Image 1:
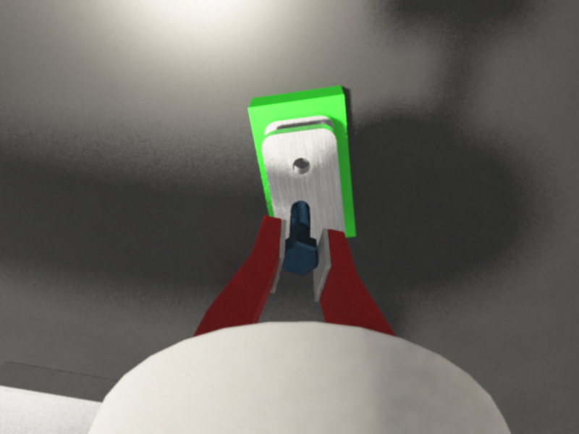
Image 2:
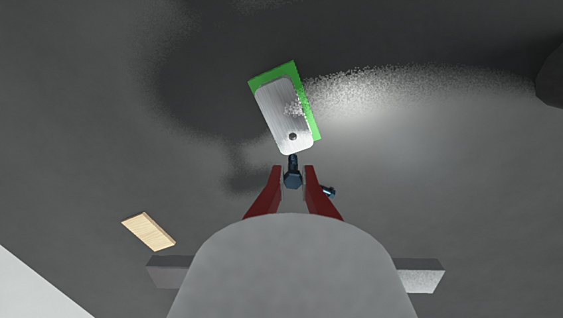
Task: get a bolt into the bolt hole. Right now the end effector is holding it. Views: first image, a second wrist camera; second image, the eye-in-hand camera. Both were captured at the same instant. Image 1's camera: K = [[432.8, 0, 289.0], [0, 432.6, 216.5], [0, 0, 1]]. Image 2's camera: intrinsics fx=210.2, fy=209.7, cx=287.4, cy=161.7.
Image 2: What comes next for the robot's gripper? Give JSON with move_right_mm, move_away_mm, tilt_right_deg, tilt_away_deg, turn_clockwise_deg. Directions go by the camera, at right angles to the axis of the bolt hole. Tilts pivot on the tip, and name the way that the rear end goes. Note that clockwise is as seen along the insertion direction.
{"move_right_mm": -0.3, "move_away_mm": 0.0, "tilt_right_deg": 0, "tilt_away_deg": 0, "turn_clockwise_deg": 0}
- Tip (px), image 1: [300, 208]
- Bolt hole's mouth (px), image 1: [301, 166]
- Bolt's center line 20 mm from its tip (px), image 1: [299, 235]
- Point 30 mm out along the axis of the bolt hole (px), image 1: [301, 193]
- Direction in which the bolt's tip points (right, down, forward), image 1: [0.03, -0.49, 0.87]
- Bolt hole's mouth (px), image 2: [292, 136]
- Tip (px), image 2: [292, 157]
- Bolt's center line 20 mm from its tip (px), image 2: [292, 170]
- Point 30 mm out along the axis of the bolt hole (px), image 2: [292, 149]
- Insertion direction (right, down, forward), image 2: [0.03, -0.50, 0.87]
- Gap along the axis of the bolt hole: 4.41 cm
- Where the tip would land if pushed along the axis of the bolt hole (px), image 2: [293, 136]
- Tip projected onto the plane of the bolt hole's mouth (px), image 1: [300, 165]
